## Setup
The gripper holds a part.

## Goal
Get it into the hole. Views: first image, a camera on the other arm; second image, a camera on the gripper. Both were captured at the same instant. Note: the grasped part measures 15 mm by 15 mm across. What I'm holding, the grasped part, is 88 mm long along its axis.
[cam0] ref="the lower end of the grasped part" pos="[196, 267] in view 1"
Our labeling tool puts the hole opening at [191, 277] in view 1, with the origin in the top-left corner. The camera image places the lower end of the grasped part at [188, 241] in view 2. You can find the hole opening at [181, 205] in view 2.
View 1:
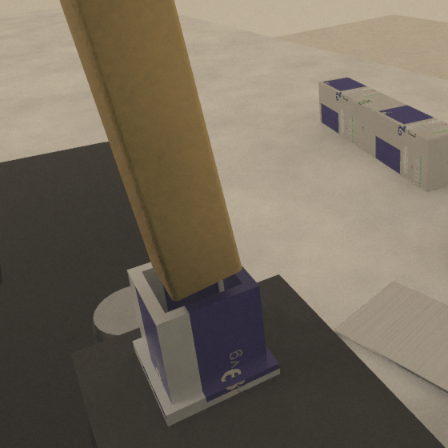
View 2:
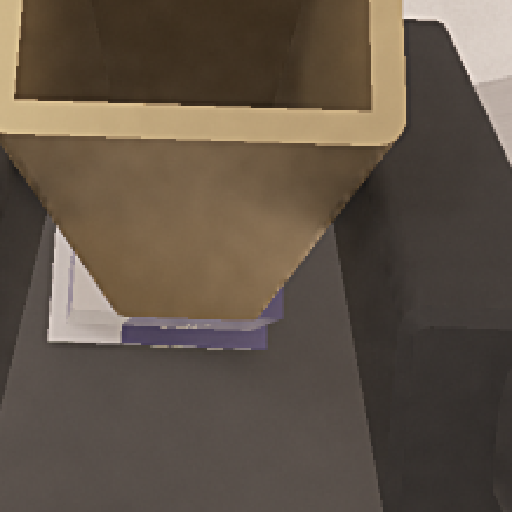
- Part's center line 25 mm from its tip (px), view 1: [164, 161]
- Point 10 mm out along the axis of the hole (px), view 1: [184, 238]
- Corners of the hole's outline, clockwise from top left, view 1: [141, 271], [213, 247], [243, 283], [164, 313]
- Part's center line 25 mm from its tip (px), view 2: [189, 203]
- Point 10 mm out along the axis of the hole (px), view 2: [192, 190]
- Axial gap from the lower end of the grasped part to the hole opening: 5.1 mm
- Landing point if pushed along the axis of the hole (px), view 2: [183, 247]
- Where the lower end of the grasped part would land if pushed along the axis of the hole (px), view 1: [199, 287]
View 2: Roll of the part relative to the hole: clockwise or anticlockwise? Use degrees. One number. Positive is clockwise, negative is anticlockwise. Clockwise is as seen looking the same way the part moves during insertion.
0
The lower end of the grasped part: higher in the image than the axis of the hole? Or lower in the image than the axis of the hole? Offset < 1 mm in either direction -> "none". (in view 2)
Lower
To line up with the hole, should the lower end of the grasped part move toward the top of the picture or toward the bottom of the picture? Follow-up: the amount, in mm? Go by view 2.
Up, 4.4 mm
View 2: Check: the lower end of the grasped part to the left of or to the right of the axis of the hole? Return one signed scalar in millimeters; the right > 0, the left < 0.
0.2
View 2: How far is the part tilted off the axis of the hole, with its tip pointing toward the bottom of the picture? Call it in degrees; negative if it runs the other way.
0
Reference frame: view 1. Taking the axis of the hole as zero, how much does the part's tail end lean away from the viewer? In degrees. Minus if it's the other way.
-2
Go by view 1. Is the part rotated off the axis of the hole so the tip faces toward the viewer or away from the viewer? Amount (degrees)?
Away, 2°
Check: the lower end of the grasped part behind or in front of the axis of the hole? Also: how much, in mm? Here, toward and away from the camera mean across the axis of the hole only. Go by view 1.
In front, 4.2 mm
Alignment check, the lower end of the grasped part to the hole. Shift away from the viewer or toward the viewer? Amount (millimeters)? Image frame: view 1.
Away, 4.2 mm
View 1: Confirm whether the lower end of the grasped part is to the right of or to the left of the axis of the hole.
Right
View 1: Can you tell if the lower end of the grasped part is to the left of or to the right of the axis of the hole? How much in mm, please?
Right, 1.4 mm
